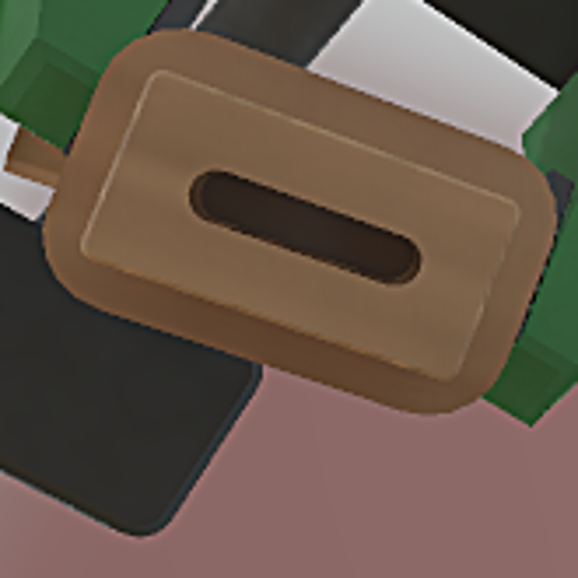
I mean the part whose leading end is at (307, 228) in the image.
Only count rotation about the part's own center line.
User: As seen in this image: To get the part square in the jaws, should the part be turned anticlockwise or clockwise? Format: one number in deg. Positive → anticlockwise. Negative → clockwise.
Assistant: -12
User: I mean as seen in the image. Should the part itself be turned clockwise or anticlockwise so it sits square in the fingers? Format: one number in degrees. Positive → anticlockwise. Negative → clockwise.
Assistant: -12
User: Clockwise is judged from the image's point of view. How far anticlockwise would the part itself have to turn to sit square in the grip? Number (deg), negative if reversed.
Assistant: -12
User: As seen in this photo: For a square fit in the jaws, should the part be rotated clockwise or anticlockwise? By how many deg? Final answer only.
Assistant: 12° clockwise
